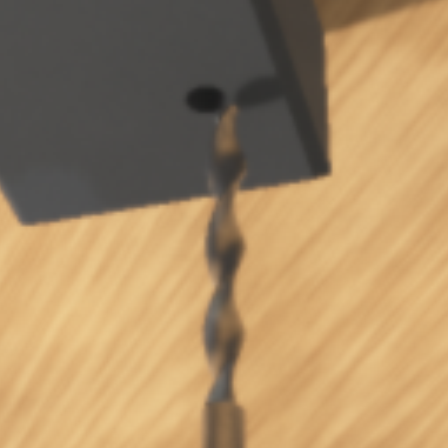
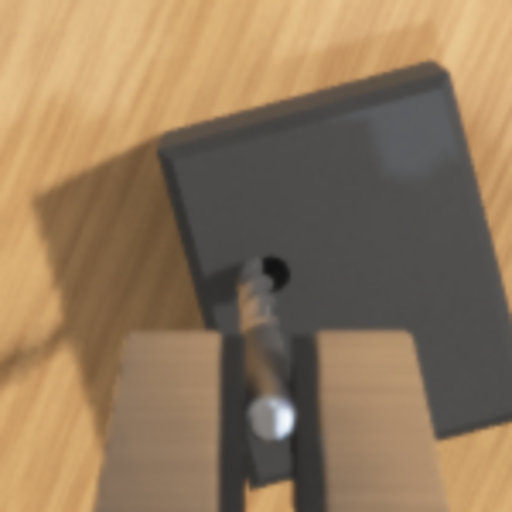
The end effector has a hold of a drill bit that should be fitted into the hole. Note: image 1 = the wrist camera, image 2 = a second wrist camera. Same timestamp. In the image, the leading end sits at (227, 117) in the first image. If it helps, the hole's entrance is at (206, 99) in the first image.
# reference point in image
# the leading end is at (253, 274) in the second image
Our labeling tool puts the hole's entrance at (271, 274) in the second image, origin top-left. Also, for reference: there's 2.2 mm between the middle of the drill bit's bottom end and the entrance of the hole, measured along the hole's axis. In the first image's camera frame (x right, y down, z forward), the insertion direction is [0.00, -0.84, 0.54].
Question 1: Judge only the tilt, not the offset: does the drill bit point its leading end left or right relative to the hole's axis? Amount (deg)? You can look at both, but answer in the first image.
right, 1°
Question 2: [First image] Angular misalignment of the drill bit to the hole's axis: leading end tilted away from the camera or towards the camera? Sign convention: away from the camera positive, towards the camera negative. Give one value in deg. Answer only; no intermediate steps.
1
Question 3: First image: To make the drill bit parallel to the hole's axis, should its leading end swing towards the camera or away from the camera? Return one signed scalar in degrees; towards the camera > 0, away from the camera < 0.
1
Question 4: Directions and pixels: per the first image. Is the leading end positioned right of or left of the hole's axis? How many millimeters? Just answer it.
right, 2 mm
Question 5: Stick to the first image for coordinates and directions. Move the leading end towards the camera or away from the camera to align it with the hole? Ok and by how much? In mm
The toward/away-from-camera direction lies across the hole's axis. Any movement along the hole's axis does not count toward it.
0 mm
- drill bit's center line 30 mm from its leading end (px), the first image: (224, 345)
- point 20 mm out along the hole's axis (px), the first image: (206, 247)
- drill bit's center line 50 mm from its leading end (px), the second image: (265, 371)
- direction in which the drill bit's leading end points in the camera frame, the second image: [-0.02, -0.13, 0.99]
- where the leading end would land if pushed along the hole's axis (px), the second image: (253, 271)
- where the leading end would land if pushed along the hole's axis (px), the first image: (227, 102)
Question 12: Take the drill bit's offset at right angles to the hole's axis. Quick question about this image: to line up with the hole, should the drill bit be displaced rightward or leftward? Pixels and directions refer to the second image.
It should be displaced rightward.
